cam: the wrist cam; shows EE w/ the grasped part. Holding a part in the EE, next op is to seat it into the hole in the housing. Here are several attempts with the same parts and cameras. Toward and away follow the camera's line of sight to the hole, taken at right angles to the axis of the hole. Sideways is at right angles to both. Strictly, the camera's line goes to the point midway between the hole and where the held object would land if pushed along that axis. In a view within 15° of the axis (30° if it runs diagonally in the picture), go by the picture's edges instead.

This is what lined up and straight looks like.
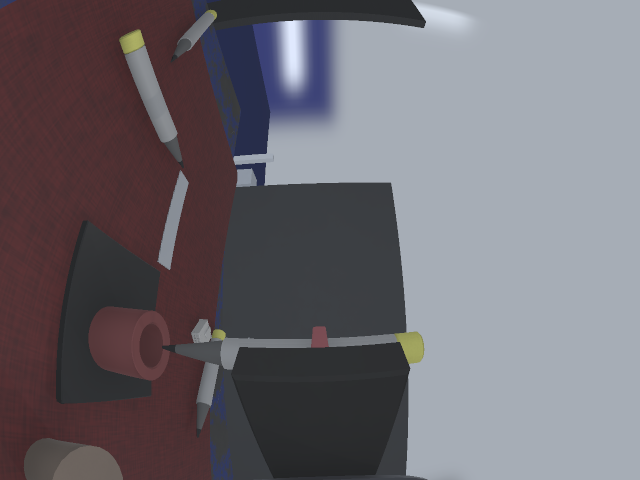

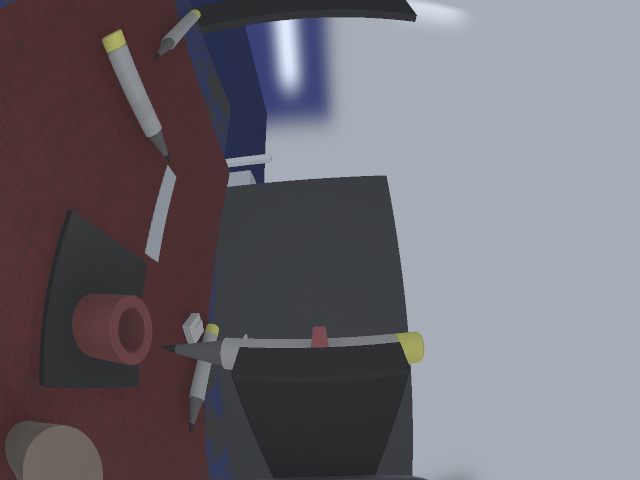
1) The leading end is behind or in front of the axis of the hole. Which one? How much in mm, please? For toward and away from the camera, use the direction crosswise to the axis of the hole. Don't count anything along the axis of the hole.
Behind, 4.9 mm

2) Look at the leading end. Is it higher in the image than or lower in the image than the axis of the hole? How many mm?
Lower, 7.3 mm

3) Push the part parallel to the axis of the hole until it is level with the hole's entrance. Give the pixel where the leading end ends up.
[138, 344]

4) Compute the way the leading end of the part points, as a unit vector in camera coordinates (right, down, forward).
[-1.00, 0.03, -0.01]

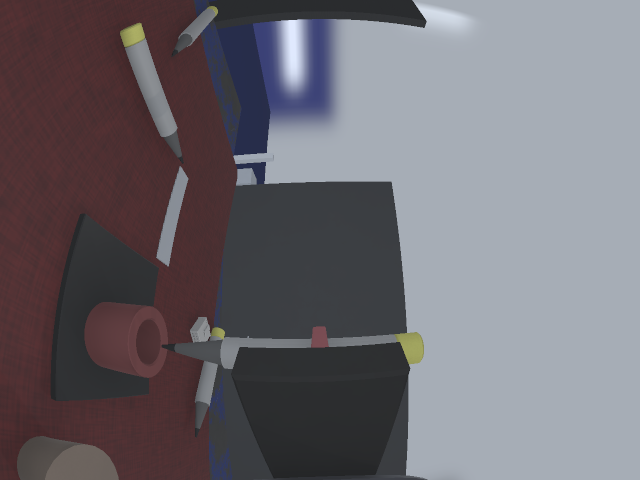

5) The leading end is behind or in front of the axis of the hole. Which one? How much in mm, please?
Behind, 3.5 mm

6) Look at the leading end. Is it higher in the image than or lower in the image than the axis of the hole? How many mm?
Lower, 1.1 mm

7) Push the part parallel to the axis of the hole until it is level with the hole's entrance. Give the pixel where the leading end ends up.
[153, 344]

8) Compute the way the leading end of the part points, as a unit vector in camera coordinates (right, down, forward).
[-1.00, 0.02, -0.02]
